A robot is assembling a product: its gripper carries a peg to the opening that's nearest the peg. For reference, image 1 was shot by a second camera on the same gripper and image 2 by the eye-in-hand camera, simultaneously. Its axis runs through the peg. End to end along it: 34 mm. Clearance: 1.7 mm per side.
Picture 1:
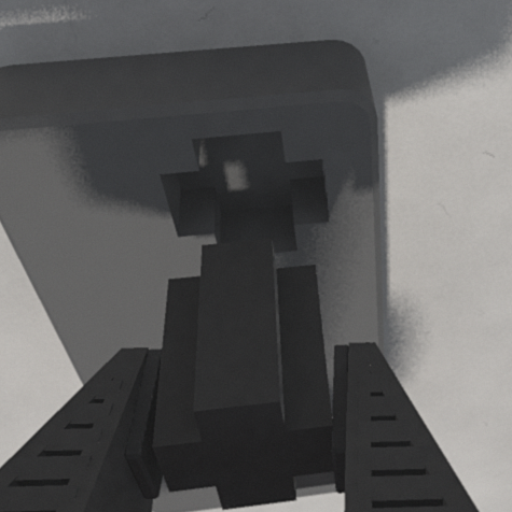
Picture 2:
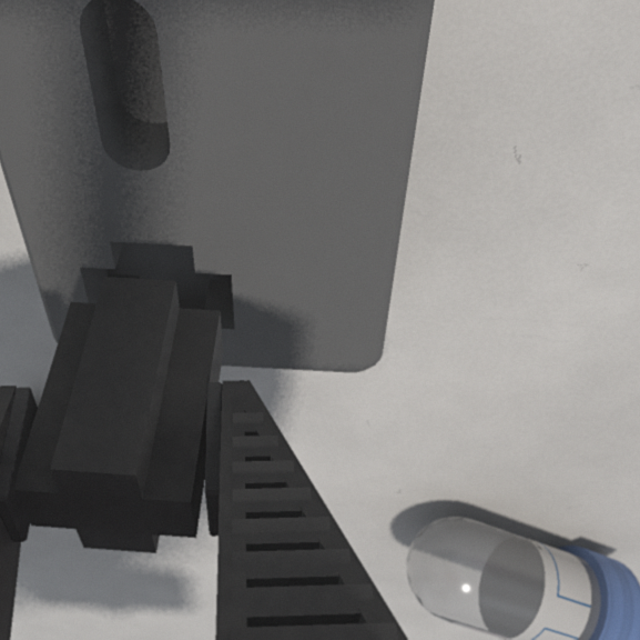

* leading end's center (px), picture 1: (247, 295)
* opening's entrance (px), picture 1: (248, 199)
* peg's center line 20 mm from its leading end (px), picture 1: (248, 383)
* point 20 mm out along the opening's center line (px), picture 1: (250, 278)
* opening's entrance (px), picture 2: (159, 299)
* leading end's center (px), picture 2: (149, 328)
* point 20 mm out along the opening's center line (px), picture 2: (140, 381)
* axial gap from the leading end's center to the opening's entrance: 15.4 mm
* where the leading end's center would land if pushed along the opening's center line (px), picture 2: (164, 265)
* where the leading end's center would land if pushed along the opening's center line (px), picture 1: (245, 235)
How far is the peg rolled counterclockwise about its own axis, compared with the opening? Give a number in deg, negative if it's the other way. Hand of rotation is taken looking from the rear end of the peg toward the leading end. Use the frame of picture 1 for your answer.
-1
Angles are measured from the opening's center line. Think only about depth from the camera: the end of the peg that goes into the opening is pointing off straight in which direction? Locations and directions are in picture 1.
Away from the camera
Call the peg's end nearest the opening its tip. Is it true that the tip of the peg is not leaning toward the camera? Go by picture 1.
Yes
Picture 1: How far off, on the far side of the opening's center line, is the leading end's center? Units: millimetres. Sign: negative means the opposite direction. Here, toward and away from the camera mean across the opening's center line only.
9.0
